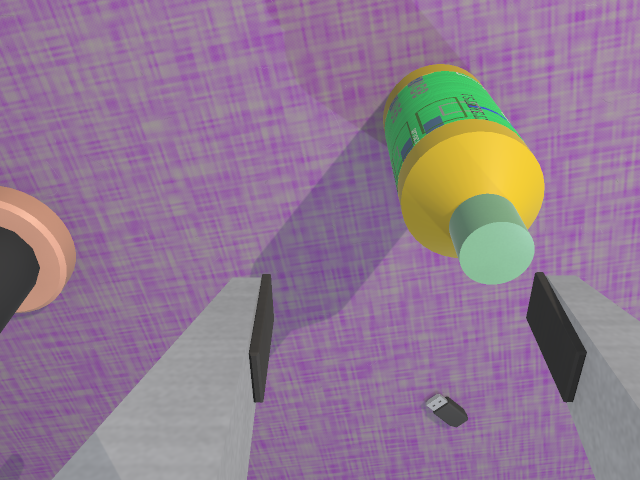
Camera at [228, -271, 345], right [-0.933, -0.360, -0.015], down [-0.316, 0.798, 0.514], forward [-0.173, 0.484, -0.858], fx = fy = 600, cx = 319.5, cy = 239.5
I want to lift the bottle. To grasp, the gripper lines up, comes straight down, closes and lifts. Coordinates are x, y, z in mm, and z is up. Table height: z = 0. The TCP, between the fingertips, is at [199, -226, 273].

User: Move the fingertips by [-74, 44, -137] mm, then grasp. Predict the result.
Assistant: It's held firmly, and lifts cleanly.

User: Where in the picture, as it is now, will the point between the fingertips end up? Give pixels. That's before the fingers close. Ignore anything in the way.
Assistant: [488, 232]

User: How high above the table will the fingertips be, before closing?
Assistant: 137 mm
